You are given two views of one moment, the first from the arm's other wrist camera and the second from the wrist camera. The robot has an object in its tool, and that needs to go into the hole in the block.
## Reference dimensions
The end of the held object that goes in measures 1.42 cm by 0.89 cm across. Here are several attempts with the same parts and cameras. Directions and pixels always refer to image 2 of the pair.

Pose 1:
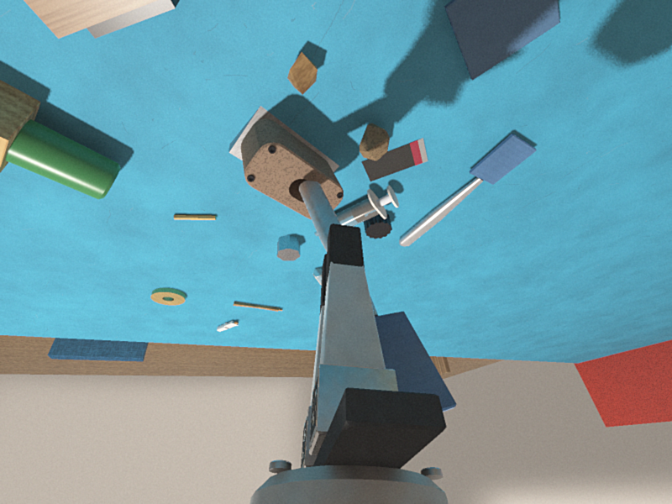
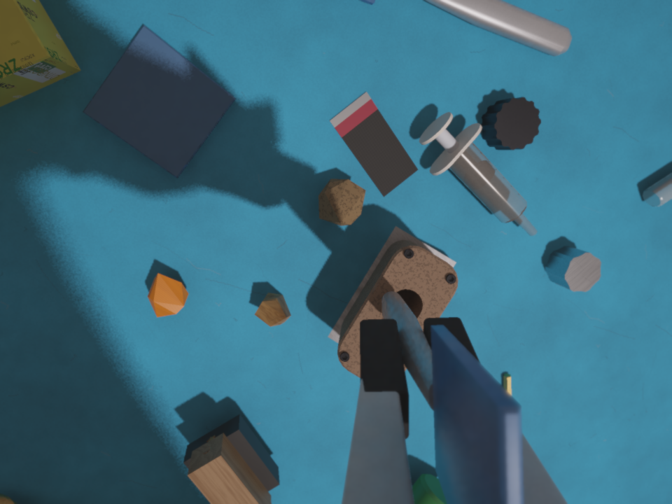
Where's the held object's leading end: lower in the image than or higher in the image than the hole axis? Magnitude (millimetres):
2 mm higher

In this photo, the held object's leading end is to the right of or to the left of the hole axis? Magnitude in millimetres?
6 mm left

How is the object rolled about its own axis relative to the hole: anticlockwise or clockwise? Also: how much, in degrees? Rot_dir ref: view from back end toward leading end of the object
33 deg anticlockwise

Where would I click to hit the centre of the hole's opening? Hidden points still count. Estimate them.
[403, 310]

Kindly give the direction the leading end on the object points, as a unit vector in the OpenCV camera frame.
[0.04, -0.04, 1.00]

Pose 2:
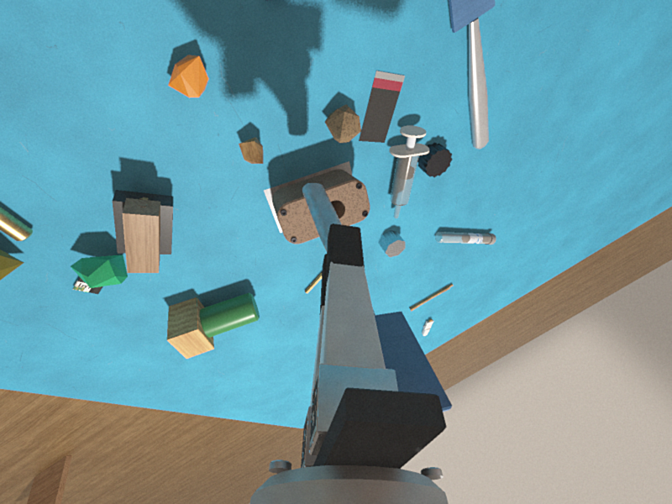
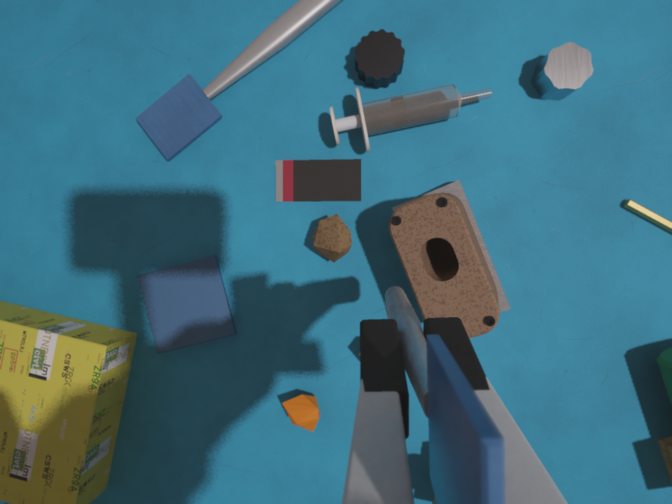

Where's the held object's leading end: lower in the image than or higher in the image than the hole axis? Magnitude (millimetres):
18 mm lower

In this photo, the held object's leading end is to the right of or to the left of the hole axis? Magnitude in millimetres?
19 mm left

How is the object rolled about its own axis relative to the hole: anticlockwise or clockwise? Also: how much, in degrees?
20 deg clockwise

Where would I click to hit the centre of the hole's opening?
[439, 259]

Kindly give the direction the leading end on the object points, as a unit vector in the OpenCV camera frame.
[0.06, -0.08, 0.99]

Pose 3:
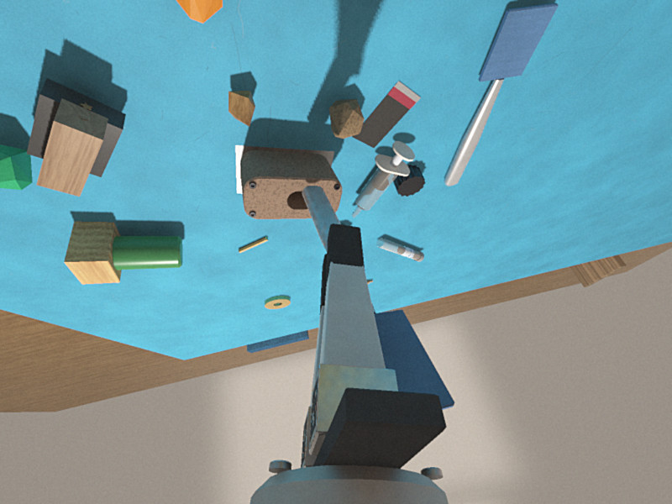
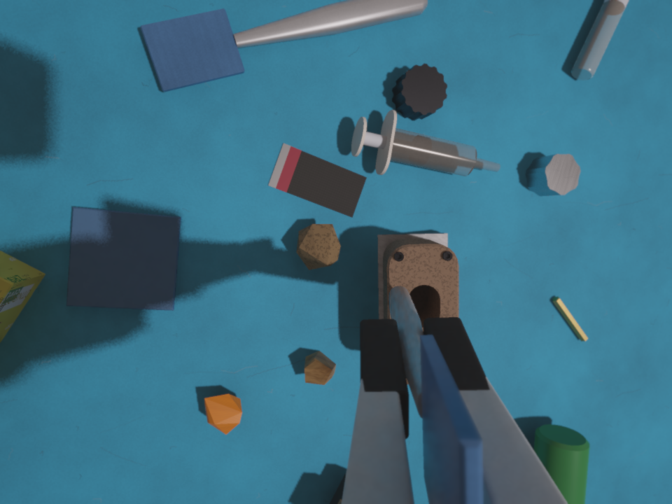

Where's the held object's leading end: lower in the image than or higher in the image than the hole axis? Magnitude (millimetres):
4 mm higher

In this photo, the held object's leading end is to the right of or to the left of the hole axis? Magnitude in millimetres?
12 mm left

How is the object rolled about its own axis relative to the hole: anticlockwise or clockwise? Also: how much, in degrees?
1 deg anticlockwise

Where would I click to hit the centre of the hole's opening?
[424, 306]

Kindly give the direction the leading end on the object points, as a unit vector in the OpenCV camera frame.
[0.09, -0.08, 0.99]

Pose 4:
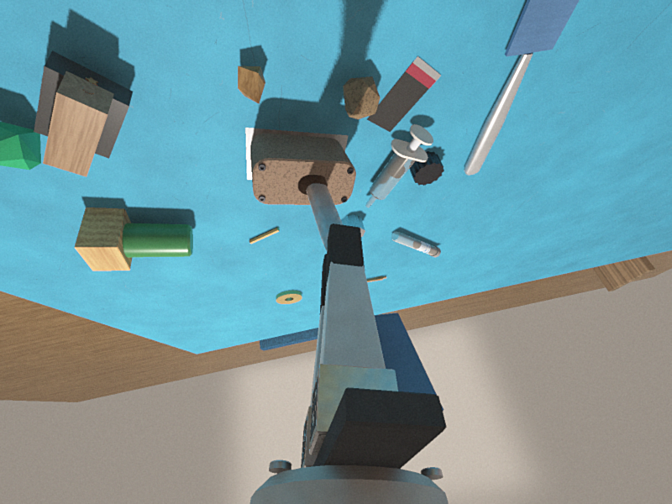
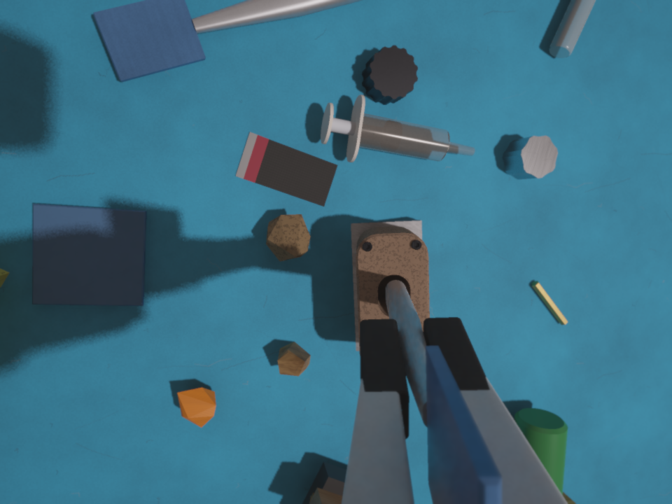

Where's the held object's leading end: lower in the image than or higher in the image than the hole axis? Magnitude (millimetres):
2 mm higher

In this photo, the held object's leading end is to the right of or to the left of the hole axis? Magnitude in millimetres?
0 mm

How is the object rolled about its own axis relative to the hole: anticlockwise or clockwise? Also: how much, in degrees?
0 deg

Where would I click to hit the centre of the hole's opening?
[394, 296]

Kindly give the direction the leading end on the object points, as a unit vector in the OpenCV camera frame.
[0.07, -0.13, 0.99]
